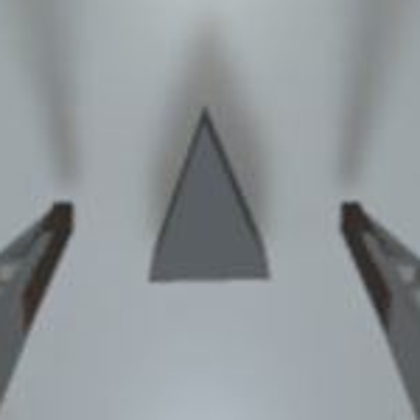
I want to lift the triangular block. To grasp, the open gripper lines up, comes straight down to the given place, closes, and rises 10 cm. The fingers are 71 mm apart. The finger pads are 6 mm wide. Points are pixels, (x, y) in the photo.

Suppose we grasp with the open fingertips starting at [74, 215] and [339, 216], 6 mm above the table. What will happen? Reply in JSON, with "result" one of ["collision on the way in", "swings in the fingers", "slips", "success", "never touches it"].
{"result": "success"}
